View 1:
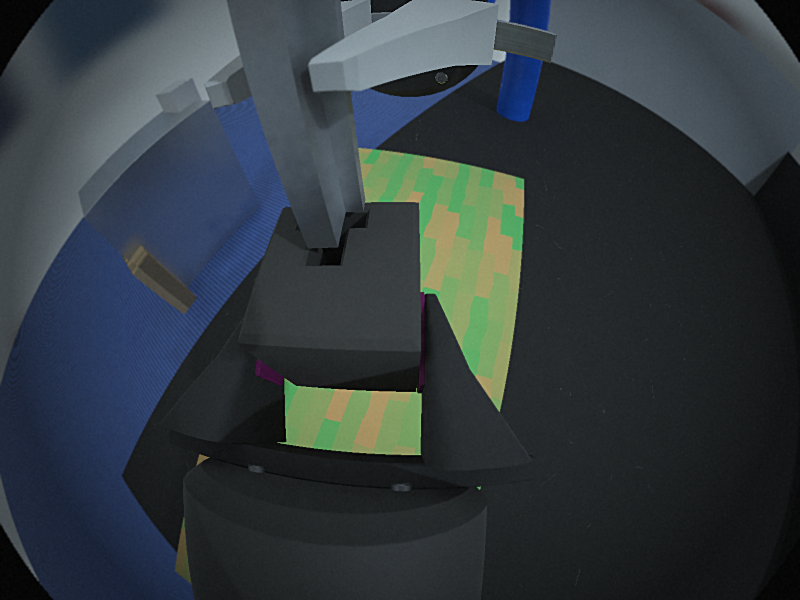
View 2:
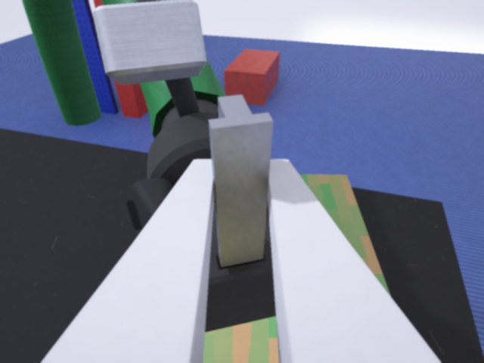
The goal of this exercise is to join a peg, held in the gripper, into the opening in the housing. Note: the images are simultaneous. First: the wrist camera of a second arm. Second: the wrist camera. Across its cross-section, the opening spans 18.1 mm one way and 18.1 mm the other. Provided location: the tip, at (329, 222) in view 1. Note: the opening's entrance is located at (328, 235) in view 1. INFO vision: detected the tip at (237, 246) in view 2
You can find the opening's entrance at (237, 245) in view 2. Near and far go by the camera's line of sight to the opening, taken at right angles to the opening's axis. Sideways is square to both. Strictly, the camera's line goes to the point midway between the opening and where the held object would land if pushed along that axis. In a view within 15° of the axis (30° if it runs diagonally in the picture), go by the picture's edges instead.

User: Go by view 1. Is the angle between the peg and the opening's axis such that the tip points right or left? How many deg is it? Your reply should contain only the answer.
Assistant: Left, 0.1 deg
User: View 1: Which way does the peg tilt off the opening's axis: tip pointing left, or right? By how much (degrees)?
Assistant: Left, 0.1 deg
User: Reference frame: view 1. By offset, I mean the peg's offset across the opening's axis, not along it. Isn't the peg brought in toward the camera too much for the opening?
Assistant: No
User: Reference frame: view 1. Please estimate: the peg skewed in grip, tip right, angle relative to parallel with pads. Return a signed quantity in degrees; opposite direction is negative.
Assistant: -0.1
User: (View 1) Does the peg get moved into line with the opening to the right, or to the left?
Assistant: left
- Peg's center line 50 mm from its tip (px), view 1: (278, 12)
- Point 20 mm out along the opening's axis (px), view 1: (308, 170)
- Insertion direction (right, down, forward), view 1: [0.02, 0.50, 0.86]
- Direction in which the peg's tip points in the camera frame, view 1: [0.01, 0.50, 0.86]
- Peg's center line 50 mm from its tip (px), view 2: (236, 145)
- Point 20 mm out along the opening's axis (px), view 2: (237, 213)
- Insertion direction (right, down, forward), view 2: [0.00, 0.75, 0.66]
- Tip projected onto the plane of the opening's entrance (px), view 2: (237, 249)
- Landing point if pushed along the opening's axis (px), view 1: (331, 229)
